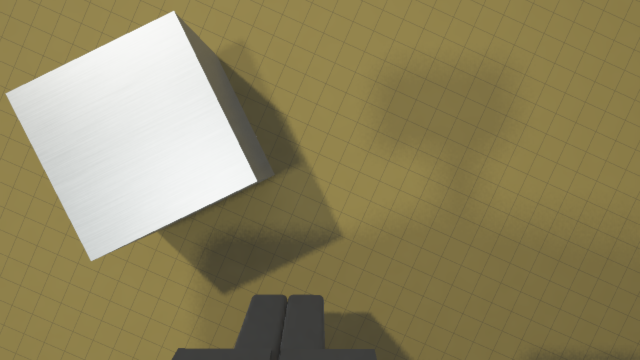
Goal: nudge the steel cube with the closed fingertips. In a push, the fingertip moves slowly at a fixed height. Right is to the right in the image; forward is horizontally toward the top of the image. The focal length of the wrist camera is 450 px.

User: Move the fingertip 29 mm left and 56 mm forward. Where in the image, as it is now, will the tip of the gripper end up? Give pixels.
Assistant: (194, 141)

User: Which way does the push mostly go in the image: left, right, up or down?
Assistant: up

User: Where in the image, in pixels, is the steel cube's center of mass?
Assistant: (163, 141)

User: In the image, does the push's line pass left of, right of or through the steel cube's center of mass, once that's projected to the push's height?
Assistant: Right of it

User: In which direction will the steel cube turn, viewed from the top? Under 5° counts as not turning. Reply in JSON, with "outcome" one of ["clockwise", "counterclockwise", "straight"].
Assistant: {"outcome": "counterclockwise"}
